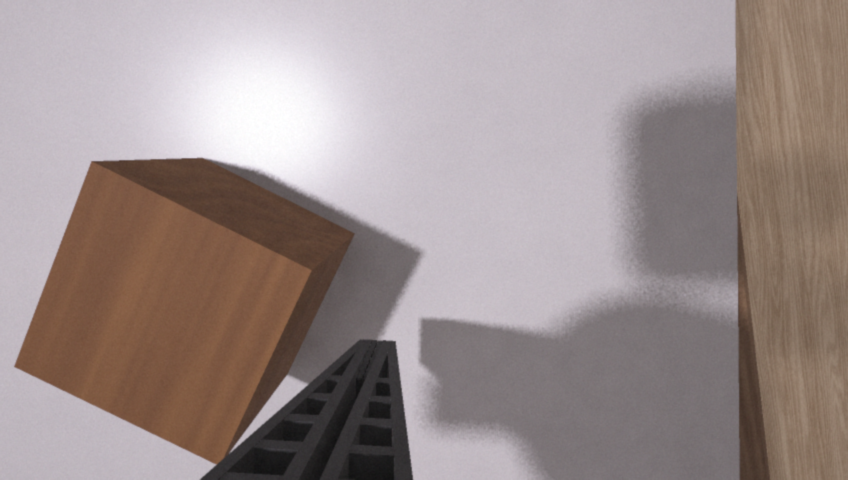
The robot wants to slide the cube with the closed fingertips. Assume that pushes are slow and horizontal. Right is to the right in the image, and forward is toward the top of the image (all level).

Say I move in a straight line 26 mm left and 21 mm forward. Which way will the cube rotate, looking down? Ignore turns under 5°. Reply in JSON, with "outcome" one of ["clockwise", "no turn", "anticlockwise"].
{"outcome": "anticlockwise"}

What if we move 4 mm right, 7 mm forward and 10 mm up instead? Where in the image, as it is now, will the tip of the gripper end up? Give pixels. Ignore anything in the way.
[387, 354]

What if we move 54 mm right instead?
[594, 371]
